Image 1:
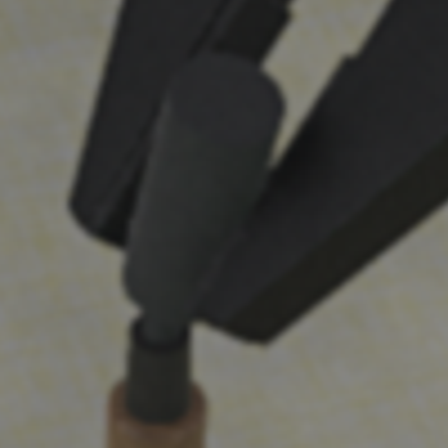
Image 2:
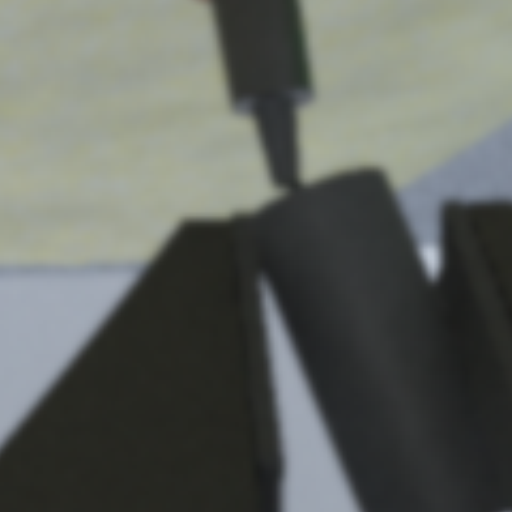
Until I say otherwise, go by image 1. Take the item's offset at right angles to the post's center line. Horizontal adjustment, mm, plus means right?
-2 mm
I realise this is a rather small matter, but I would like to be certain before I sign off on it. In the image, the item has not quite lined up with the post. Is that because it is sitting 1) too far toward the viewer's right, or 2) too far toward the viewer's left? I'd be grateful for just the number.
1
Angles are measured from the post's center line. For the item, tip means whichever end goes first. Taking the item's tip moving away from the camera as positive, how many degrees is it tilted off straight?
7.9°
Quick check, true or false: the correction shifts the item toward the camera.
False
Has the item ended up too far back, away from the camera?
No
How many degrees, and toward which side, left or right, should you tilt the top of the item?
8.3 degrees, left
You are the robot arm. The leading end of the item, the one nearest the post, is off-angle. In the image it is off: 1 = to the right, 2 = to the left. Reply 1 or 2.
2
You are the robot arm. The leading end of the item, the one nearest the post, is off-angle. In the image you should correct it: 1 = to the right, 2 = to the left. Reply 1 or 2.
1
